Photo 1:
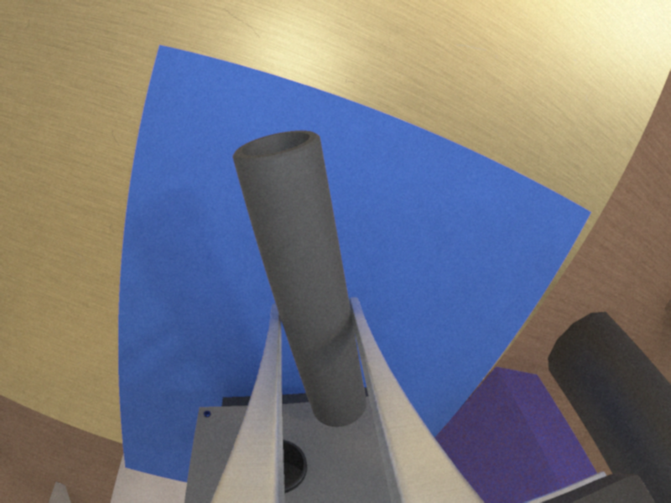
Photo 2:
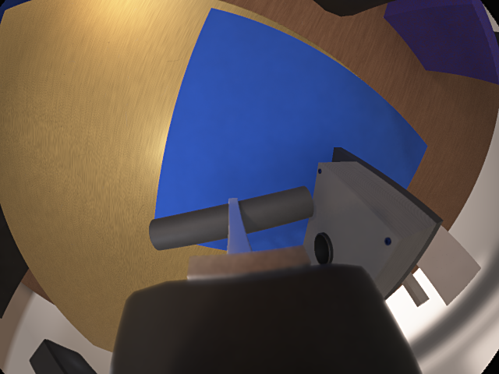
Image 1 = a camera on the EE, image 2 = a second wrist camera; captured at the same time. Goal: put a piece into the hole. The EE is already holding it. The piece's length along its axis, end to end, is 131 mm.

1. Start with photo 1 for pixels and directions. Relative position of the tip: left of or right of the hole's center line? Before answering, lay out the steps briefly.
Tip at (339,404), hole at (274,464)
Gap along the axis ≈ 9.4 mm
Pushed straight in, it lands at (339,415)
Its miss has a component of 70.8 px right
Scale that way ≈ 2.03 px/mm
Offset = 70.8 / 2.03 = 34.9 mm
=> right
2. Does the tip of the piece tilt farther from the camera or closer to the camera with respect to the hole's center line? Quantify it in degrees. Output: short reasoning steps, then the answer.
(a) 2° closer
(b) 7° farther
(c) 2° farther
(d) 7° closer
Tip at (339,404)
50 mm back along its center line: (321,335)
If it were straight, that would be at (337,329)
The difference has a component of 3.1 px closer to the camera
At about 1.59 px/mm, that's 3.1 / 1.59 = 1.9 mm
Its rear end leans asin(1.9 / 50) = 2° that way, so its tip points farther from the camera
=> c
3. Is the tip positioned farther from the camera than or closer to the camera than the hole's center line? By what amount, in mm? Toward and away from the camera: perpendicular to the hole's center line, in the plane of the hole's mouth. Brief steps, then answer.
Photo 1: tip at (339,404), hole at (274,464)
Photo 2: tip at (306,201), hole at (321,250)
Let g be the gap along the axis, d the offset away from photo 1's camera, and s the offset to the right in photo 1
s ≈ 34.9 mm
In photo 1 it looks 21.0 mm out along the axis: 0.51 g + 0.85 d - 0.15 s = 21.0
In photo 2 it looks 4.4 mm out along the axis: 0.9 g + 0.29 d - 0.33 s = 4.4
Solving: g = 9.6 mm, d = 25.1 mm
=> farther, 25.1 mm
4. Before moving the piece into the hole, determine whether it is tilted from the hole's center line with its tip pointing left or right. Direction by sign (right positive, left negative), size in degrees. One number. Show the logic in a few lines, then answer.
Tip at (339,404)
50 mm back along its center line: (321,335)
If it were straight, that would be at (337,329)
The difference has a component of 16.9 px left
At about 2.41 px/mm, that's 16.9 / 2.41 = 7.0 mm
Its rear end leans asin(7.0 / 50) = 8° that way, so its tip points right
=> +8
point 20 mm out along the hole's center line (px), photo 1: (268,442)
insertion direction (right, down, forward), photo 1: [0.02, 0.88, 0.48]
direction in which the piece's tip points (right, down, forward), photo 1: [0.16, 0.84, 0.53]
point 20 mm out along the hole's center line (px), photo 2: (299,254)
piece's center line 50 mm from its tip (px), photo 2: (249,216)
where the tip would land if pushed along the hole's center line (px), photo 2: (316,200)
